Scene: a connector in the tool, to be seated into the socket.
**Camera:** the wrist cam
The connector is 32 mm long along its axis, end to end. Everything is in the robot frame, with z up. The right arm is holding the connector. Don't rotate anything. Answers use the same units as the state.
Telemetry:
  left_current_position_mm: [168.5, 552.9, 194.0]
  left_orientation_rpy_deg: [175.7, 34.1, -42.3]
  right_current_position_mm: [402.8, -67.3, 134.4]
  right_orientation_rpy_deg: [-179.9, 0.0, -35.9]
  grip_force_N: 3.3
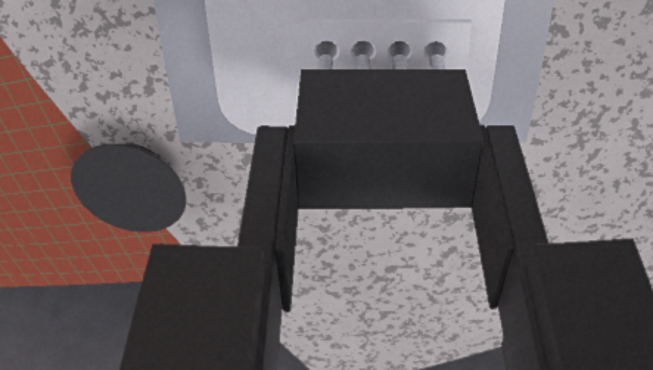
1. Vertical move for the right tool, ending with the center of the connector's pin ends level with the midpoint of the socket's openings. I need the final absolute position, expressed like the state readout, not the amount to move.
[402.8, -67.3, 131.0]
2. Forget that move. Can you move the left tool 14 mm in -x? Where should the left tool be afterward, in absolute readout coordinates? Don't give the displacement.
[154.5, 552.9, 194.0]
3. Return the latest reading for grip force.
3.3 N
